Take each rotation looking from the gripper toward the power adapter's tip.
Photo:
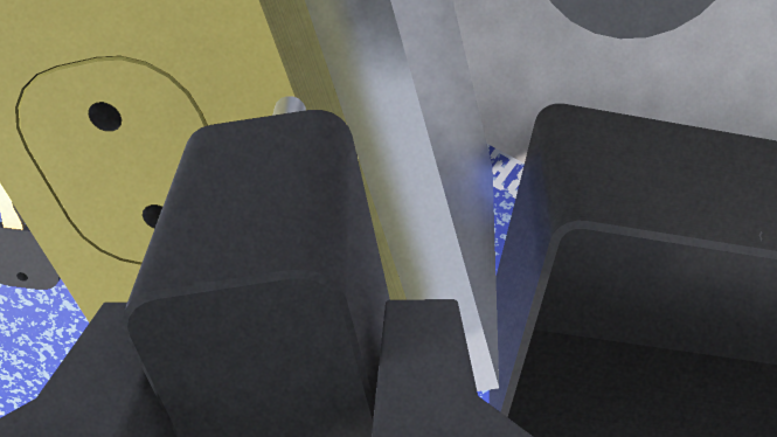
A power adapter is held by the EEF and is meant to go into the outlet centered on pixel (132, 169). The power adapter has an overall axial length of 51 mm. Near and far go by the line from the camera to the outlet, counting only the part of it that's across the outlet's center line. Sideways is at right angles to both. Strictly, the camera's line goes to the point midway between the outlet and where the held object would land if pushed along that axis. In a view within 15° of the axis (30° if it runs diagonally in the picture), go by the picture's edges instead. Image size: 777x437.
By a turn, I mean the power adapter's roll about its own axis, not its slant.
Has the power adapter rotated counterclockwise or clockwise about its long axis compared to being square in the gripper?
counterclockwise
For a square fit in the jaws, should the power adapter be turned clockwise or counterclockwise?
clockwise
